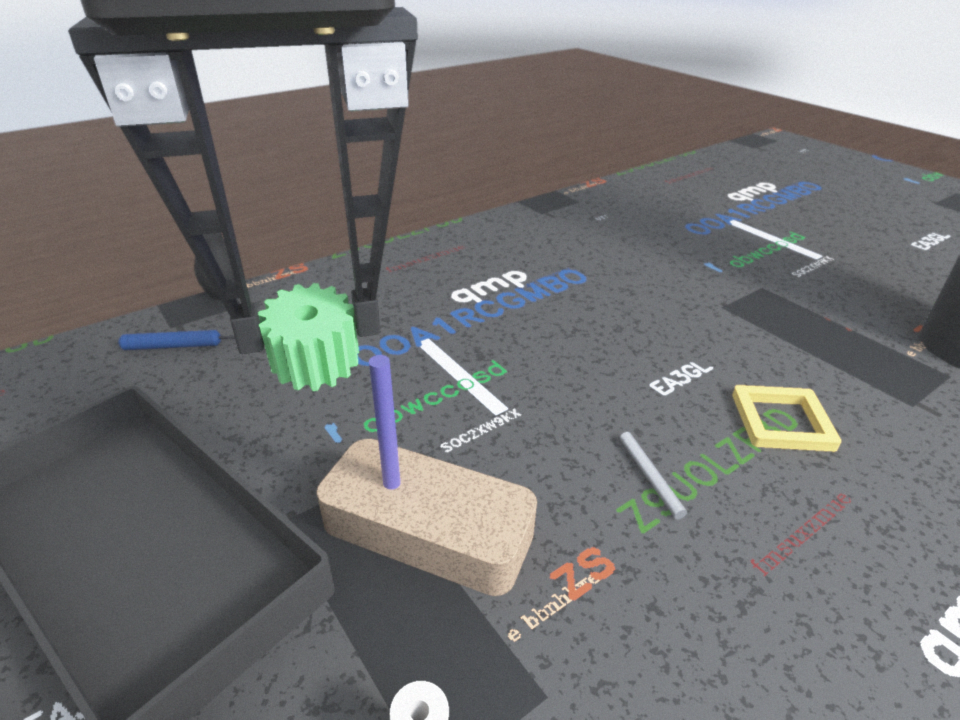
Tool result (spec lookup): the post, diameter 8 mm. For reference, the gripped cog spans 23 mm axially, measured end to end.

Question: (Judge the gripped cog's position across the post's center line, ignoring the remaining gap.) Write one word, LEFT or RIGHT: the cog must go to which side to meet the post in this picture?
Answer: RIGHT

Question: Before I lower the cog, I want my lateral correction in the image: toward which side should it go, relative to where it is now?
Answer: The right.

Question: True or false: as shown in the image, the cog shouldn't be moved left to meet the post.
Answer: True

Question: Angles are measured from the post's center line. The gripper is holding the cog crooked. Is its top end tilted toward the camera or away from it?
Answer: toward

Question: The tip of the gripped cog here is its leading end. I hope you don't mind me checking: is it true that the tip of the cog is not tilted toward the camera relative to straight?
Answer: Yes

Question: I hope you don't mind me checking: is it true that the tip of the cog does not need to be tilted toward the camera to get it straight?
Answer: No
